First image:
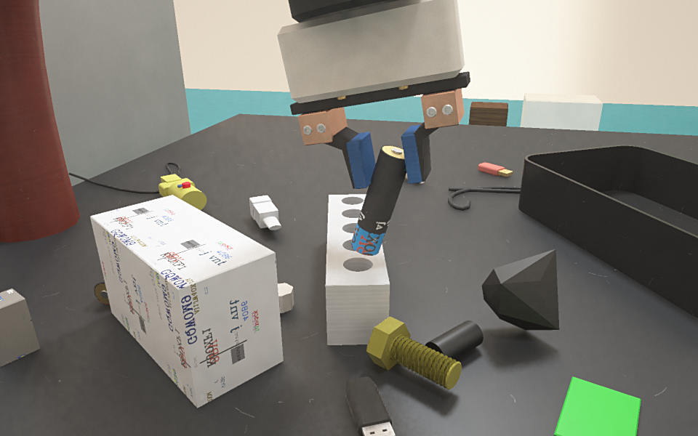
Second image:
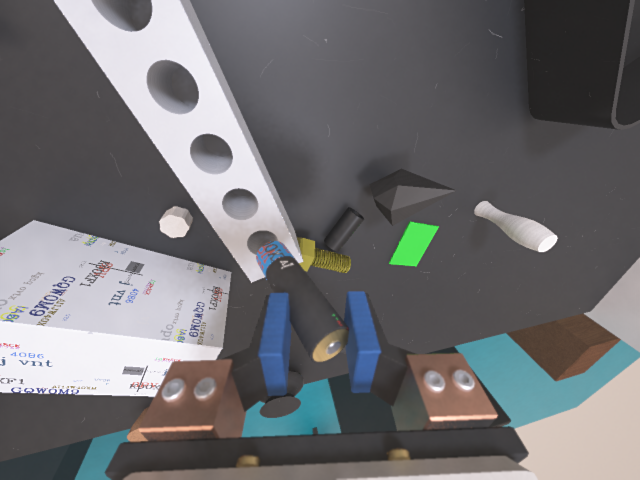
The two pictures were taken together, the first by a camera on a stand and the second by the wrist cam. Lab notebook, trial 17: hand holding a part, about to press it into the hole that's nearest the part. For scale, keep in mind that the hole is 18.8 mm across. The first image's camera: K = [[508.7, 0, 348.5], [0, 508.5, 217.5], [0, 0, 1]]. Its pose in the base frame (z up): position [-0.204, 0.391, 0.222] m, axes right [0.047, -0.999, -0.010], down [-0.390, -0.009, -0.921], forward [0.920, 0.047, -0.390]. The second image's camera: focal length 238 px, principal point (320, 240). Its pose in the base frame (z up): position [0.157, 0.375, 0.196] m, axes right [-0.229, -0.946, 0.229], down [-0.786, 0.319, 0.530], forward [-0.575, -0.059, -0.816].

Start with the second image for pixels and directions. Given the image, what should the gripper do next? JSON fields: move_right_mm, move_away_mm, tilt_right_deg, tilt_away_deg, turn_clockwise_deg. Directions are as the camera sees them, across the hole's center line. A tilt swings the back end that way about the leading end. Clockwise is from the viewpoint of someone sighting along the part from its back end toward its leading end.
{"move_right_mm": -4.4, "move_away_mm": 0.1, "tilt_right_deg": -17, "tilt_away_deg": 0, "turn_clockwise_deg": 0}
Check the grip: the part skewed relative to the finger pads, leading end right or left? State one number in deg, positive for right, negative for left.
-28
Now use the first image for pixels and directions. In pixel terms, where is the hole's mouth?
(357, 264)
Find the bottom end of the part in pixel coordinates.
(364, 247)
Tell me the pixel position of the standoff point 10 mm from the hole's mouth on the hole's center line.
(357, 250)
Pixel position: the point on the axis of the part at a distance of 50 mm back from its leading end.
(388, 176)
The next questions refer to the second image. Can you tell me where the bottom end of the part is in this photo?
(271, 254)
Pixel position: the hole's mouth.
(263, 243)
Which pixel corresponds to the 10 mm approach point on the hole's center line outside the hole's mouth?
(263, 252)
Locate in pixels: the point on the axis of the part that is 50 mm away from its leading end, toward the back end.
(313, 317)
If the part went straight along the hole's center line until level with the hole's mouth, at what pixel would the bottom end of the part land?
(270, 242)
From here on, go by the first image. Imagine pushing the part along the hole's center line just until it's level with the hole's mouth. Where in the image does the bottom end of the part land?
(364, 265)
